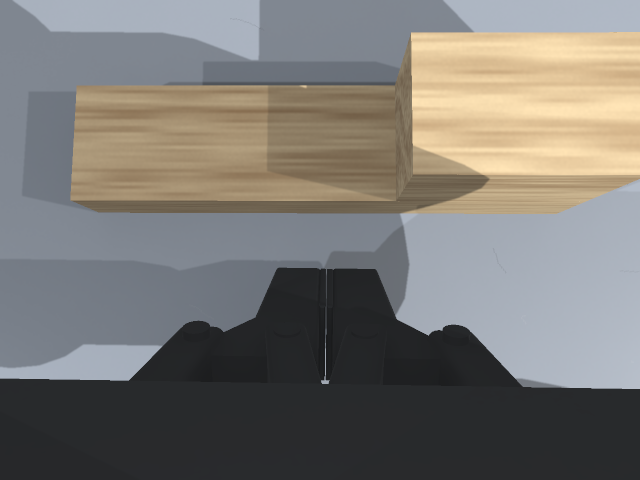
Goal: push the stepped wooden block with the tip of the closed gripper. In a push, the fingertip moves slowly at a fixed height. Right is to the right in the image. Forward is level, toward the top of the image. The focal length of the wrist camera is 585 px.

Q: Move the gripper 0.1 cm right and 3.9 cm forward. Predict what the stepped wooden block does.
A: It slides, and turns clockwise by about 20° (seen from above).

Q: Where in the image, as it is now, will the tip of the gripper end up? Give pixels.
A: [328, 133]
